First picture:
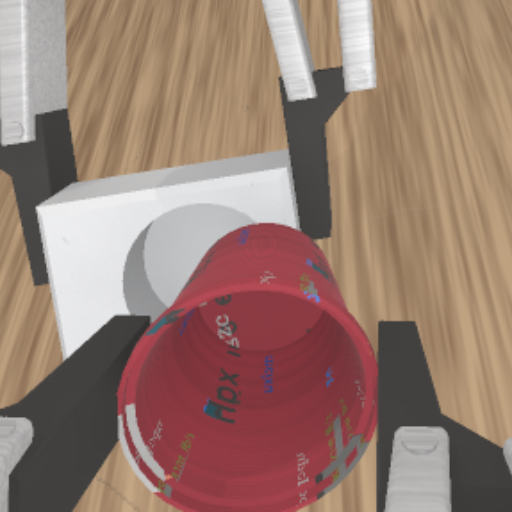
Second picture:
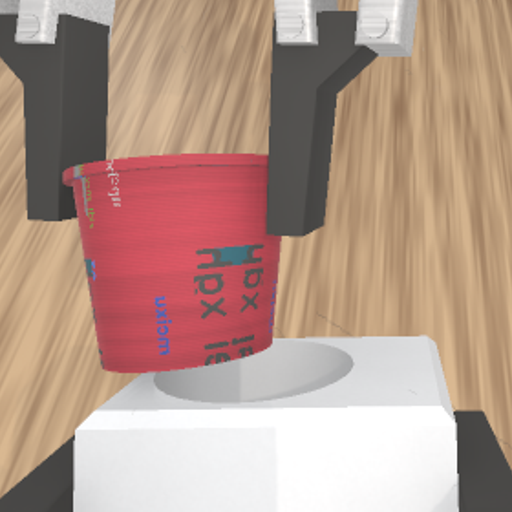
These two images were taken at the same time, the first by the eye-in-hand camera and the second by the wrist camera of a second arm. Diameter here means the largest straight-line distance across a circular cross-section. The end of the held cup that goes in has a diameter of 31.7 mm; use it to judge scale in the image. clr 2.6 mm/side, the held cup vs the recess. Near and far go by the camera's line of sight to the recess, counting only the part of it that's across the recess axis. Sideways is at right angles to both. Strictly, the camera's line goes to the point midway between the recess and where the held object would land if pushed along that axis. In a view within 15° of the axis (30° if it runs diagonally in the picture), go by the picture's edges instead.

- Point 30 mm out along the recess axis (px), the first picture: (164, 358)

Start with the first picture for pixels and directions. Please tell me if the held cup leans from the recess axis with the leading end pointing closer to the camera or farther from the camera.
Closer

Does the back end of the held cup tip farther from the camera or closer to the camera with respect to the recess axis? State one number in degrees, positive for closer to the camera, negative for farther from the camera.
-3
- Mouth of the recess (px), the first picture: (203, 281)

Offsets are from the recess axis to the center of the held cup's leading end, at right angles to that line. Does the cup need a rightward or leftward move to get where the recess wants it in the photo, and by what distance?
Leftward, 13.6 mm

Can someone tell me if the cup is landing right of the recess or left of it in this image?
It's landing right of it.
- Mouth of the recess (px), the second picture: (256, 366)
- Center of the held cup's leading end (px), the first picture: (263, 288)
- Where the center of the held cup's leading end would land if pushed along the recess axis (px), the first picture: (264, 284)
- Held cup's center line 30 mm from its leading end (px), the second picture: (185, 199)
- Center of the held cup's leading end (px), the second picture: (190, 352)

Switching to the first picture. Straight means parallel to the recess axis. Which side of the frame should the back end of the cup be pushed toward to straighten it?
Left

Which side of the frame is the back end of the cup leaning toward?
Right
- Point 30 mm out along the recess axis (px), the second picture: (256, 207)
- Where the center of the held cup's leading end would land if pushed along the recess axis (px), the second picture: (190, 362)

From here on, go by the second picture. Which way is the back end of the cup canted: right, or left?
It's canted left.

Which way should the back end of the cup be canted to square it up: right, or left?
It should be canted right.
